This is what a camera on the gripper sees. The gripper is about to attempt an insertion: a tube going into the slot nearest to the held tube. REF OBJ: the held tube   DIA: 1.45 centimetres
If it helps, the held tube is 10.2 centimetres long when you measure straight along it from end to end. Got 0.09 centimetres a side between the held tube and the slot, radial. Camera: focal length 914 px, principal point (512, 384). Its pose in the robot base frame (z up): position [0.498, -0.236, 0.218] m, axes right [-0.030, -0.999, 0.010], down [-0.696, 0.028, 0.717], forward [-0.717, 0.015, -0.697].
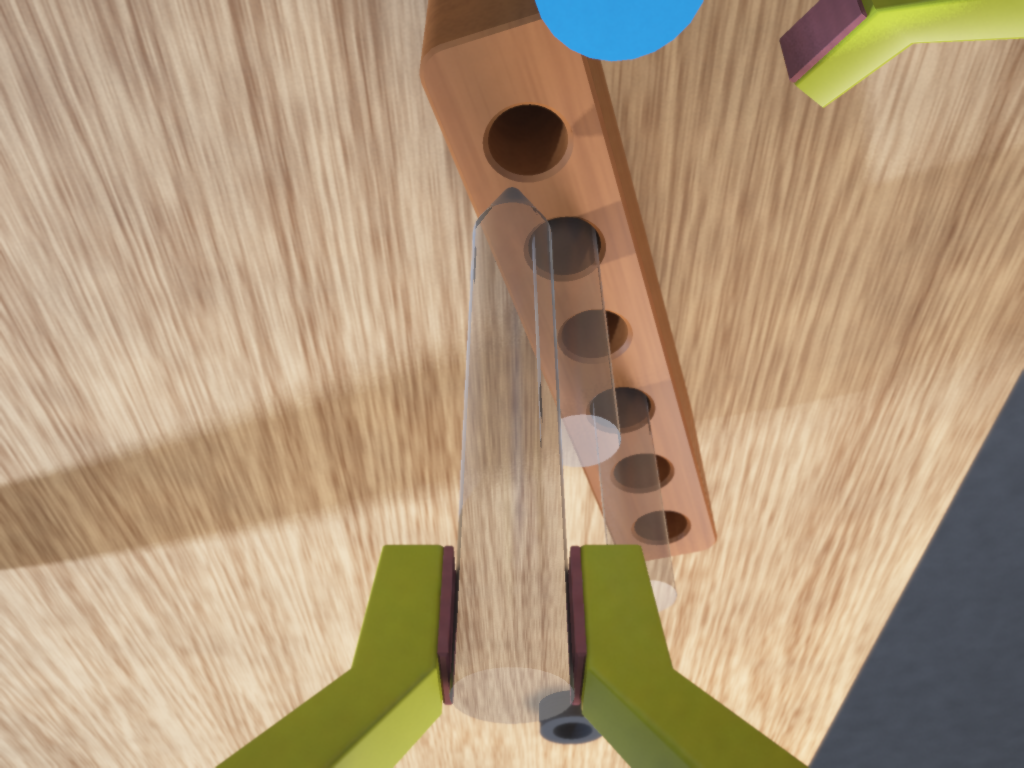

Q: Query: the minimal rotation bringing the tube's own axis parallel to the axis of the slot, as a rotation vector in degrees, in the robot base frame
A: [1, 0, 0]
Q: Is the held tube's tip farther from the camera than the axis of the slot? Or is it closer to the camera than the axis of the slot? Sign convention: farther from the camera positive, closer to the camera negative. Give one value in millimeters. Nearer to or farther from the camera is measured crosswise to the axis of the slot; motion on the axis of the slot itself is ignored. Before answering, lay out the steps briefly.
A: Leading end at (512, 195), slot at (528, 143)
Gap along the axis ≈ 13.1 mm
Pushed straight in, it lands at (511, 158)
Its miss has a component of 13.8 px farther from the camera
Scale that way ≈ 4.35 px/mm
Offset = 13.8 / 4.35 = 3.2 mm
Answer: 3.2
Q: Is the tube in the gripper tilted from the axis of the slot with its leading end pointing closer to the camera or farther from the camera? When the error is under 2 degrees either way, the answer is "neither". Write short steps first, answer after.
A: If it were straight, the tube would be seen about 34° from end-on
It's seen about 34° from end-on
Its tail end leans 34 - 34 = 0°
Answer: neither
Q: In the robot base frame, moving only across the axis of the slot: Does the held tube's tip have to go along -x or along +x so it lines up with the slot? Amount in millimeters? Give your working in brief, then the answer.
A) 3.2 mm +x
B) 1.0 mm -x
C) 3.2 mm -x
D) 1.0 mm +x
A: Move right ≈ 3.5 mm, along [0.00, -1.00, 0.00]
Move farther from the camera ≈ -3.2 mm, along [-1.00, 0.00, 0.00]
x: 3.5 × 0.0 + -3.2 × -1.0 = 3.2 mm
Answer: A
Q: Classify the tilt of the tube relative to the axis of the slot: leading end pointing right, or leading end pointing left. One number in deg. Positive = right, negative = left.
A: 1
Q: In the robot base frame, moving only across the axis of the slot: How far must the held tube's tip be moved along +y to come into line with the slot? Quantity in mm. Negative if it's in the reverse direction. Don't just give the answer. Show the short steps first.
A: Move right ≈ 3.5 mm, along [0.00, -1.00, 0.00]
Move farther from the camera ≈ -3.2 mm, along [-1.00, 0.00, 0.00]
y: 3.5 × -1.0 + -3.2 × 0.0 = -3.5 mm
Answer: -3.5
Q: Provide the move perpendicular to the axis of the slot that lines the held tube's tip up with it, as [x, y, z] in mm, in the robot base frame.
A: [3.2, -3.5, 0.0]
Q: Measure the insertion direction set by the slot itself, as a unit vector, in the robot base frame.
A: [0.00, 0.00, -1.00]
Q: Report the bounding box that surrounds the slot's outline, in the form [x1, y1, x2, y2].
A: [488, 107, 568, 178]
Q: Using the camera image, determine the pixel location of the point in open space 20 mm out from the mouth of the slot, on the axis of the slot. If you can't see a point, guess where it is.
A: (530, 201)
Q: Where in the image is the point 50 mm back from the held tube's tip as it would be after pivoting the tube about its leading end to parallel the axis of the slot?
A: (515, 379)
